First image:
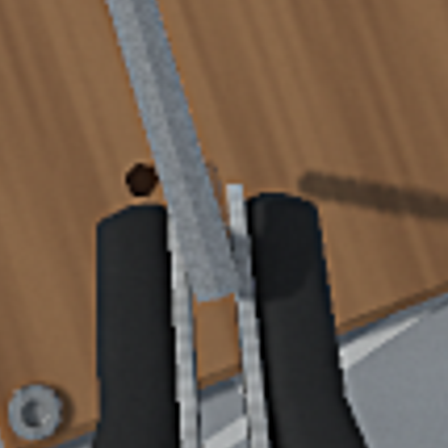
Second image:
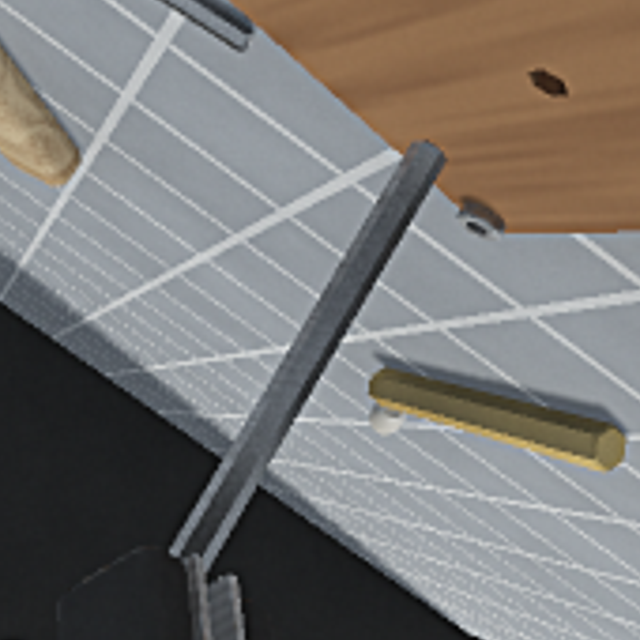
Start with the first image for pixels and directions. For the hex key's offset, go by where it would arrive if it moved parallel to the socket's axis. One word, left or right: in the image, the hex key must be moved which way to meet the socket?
left
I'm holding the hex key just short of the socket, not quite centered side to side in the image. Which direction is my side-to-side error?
Rightward.
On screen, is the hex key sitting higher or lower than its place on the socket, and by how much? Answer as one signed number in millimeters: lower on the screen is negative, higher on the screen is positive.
+1.9 mm
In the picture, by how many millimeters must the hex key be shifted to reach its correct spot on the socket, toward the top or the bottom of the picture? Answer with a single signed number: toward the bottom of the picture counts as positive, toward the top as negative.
+1.9 mm
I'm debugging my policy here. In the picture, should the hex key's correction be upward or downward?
Downward
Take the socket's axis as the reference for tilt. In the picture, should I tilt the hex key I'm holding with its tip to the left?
Yes
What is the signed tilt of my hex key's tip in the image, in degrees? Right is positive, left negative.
3°
